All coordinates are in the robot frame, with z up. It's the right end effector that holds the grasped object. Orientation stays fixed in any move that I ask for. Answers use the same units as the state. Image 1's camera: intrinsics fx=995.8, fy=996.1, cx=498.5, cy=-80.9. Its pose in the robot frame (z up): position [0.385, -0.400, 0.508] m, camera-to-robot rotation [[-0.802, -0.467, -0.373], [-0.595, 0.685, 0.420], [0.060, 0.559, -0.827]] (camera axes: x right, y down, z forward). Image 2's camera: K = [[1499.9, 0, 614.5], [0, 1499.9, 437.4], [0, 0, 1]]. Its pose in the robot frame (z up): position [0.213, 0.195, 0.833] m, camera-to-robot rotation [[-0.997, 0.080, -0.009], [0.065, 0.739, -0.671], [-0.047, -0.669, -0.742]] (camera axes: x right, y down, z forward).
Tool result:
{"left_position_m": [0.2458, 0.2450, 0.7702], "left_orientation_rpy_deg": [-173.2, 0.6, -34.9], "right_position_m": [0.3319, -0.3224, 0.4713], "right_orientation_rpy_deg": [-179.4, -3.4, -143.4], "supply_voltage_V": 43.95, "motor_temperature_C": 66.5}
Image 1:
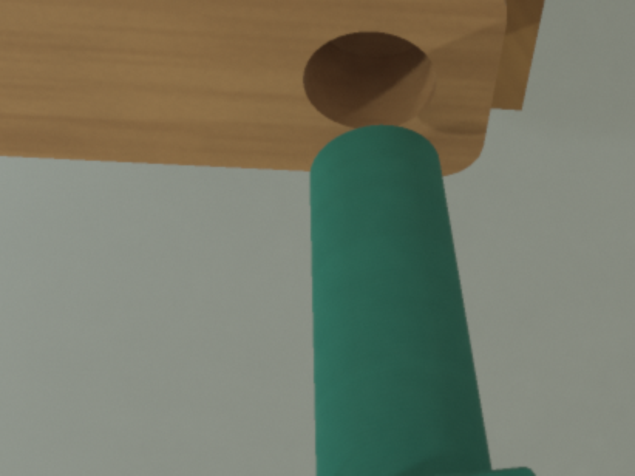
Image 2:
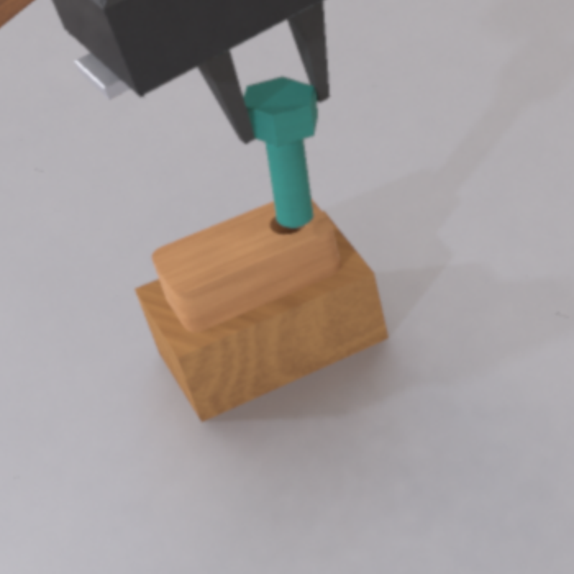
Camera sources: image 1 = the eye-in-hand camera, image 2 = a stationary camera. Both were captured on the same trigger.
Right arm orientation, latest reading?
[-179.4, -3.4, -143.4]
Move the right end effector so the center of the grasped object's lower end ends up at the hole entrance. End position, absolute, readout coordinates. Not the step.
[0.3368, -0.3284, 0.4645]
